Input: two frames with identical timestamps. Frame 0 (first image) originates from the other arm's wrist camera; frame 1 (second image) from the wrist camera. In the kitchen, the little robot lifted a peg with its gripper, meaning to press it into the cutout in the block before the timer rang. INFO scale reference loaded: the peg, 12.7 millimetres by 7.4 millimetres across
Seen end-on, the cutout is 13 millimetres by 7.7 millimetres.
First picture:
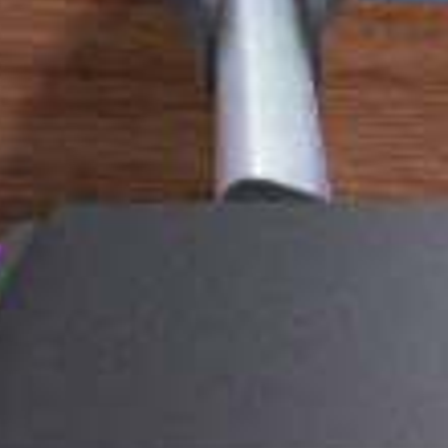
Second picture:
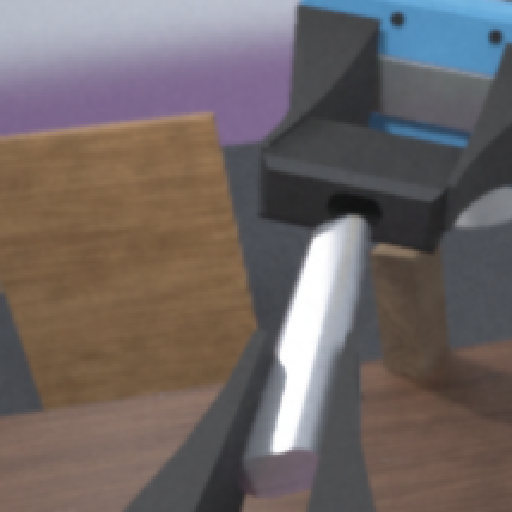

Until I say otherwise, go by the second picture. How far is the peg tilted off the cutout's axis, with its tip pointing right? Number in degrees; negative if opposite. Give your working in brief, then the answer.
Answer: Tip at (341, 235)
50 mm back along its center line: (305, 379)
If it were straight, that would be at (250, 356)
The difference has a component of 51.3 px right
At about 6.12 px/mm, that's 51.3 / 6.12 = 8.4 mm
Its tail end leans asin(8.4 / 50) = 10° that way, so its tip points left
Answer: -10
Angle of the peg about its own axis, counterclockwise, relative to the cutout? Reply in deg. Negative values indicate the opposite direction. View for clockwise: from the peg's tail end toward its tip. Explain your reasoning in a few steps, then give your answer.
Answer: Across its tip, its midline runs from (314, 243) to (369, 227)
Matched to the cutout, that would run from (312, 231) to (371, 239)
So it's rolled about 27° counterclockwise
Answer: 27
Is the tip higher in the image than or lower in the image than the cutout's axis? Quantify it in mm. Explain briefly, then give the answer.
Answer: Tip at (341, 235), cutout at (354, 210)
Gap along the axis ≈ 10.5 mm
Pushed straight in, it lands at (354, 217)
Its miss has a component of 7.5 px down in the image
Scale that way ≈ 4.16 px/mm
Offset = 7.5 / 4.16 = 1.8 mm
Answer: Lower, 1.8 mm
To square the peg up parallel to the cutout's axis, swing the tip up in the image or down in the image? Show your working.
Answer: Tip at (341, 235)
50 mm back along its center line: (305, 379)
If it were straight, that would be at (250, 356)
The difference has a component of 21.3 px down in the image
At about 5.51 px/mm, that's 21.3 / 5.51 = 3.9 mm
Its tail end leans asin(3.9 / 50) = 4° that way, so its tip points up in the image
Answer: Down
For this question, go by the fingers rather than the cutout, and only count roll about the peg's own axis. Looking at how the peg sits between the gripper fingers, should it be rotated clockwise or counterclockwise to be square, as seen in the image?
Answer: Clockwise
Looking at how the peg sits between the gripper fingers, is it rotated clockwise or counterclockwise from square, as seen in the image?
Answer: Counterclockwise
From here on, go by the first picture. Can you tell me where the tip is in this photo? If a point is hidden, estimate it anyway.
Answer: (276, 214)
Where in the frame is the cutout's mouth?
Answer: (264, 256)
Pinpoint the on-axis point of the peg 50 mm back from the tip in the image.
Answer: (262, 37)
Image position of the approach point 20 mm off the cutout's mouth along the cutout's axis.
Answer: (289, 154)
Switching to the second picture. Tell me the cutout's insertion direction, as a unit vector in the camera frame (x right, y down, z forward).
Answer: [0.18, -0.39, 0.90]
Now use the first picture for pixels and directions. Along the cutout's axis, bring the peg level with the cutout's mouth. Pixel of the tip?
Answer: (263, 271)
